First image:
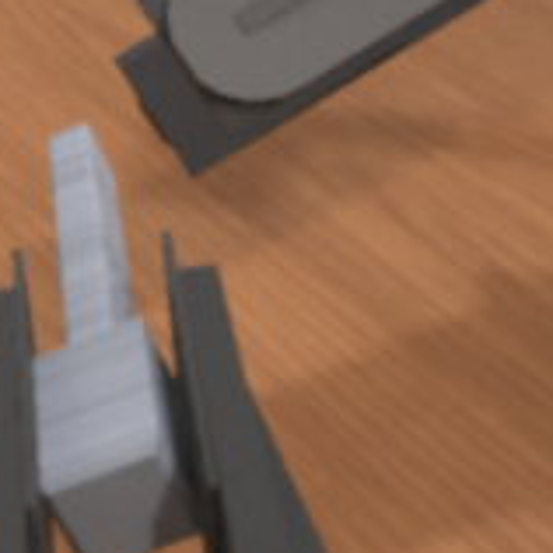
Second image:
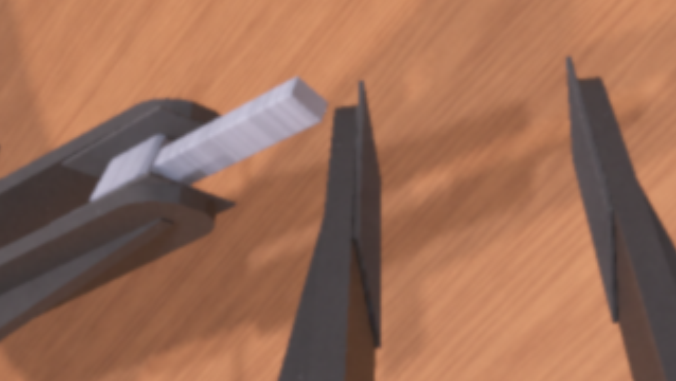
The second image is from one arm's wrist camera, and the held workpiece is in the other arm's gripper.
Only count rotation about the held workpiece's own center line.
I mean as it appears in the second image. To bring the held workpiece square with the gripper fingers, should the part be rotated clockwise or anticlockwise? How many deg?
18° anticlockwise
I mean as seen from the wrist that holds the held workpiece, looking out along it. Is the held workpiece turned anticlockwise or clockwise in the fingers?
anticlockwise
